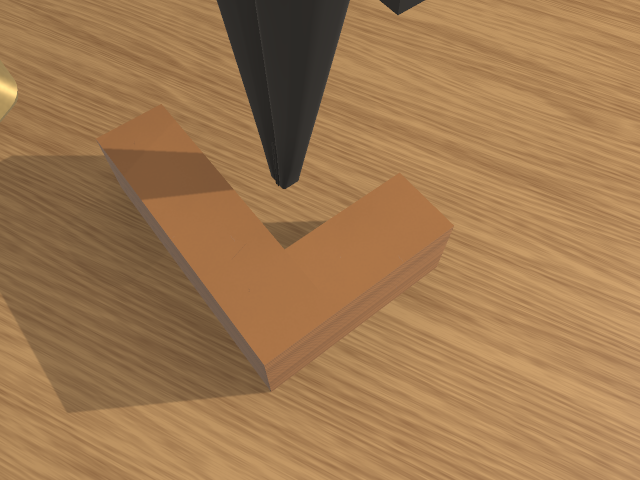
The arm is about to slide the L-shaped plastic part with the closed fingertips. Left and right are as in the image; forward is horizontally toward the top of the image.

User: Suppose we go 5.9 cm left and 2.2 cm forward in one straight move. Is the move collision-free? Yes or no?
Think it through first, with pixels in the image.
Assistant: Path of the gripper's tip: [285, 179] to [142, 135]
Height above the table: 2.7 cm to 2.7 cm
After 3.1 cm, a finger hits the L-shaped plastic part at [197, 147].
Answer: No
